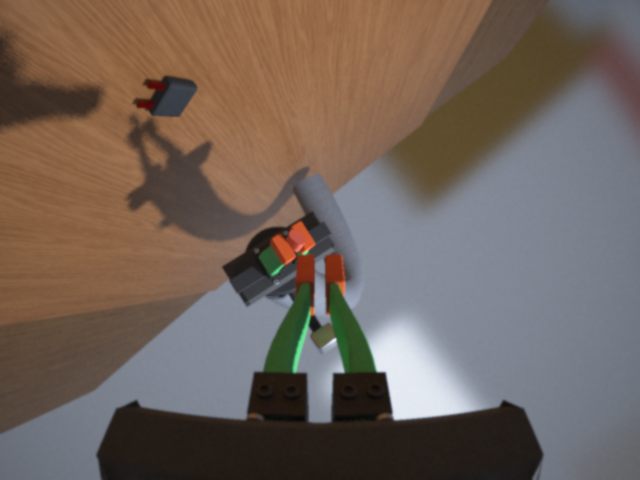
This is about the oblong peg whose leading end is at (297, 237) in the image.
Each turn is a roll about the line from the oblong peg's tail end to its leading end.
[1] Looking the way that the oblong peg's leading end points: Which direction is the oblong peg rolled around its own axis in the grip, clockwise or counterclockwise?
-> clockwise
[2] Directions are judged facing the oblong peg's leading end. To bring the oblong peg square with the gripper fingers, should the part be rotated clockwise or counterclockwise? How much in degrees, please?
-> 19° clockwise
